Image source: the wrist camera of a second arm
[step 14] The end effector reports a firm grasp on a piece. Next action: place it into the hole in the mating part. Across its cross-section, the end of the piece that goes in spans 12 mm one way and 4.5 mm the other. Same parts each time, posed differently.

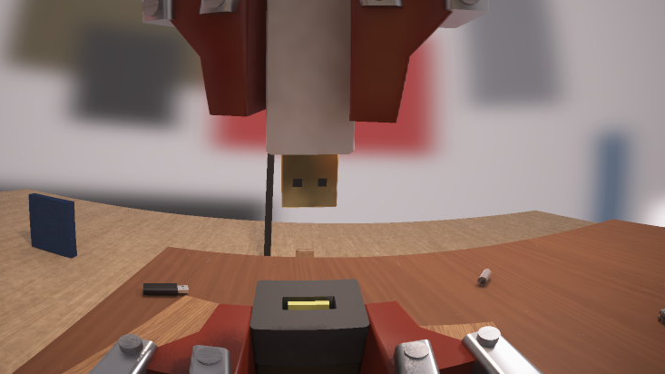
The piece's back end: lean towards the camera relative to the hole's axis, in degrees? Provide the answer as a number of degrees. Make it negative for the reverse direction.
-5
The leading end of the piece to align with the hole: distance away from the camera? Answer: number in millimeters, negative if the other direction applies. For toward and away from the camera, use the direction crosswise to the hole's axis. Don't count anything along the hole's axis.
-7.6
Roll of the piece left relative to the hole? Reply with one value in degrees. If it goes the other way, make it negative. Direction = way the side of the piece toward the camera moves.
-2
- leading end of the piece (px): (308, 204)
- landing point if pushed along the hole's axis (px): (307, 283)

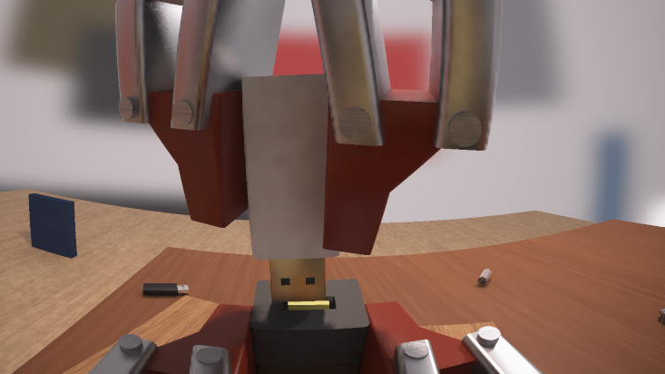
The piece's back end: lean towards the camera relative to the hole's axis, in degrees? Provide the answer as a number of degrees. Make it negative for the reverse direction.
-6
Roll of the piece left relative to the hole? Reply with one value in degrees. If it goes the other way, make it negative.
1
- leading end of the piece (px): (298, 296)
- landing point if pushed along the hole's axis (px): (298, 302)

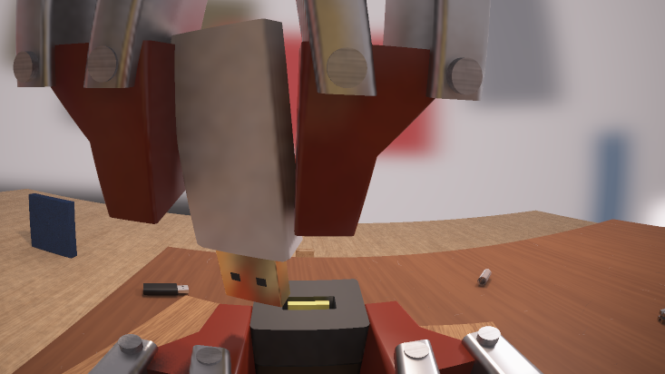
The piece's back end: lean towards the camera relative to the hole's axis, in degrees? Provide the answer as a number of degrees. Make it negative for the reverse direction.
0
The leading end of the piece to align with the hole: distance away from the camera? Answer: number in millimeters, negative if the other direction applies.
8.4
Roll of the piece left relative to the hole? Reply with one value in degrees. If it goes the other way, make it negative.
20
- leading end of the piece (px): (257, 295)
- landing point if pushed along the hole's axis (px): (260, 328)
